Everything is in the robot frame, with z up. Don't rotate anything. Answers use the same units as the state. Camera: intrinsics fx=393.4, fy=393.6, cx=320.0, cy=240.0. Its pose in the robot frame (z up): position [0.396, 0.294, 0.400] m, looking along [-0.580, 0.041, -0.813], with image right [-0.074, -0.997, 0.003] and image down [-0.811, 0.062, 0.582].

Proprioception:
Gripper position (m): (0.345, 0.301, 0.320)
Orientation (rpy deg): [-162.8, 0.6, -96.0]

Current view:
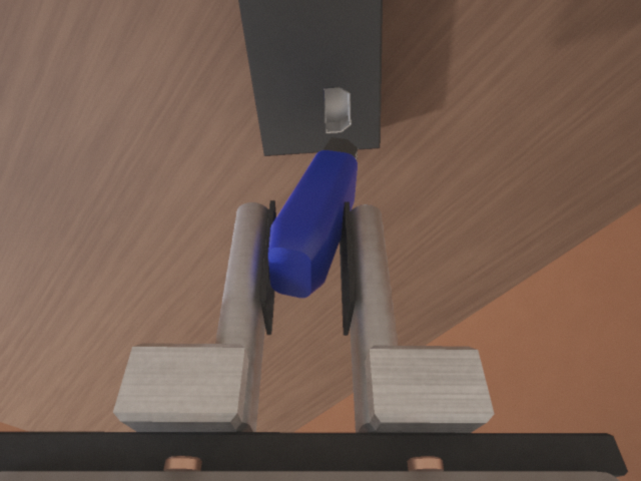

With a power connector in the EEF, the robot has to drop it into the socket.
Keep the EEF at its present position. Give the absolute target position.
(0.345, 0.301, 0.320)
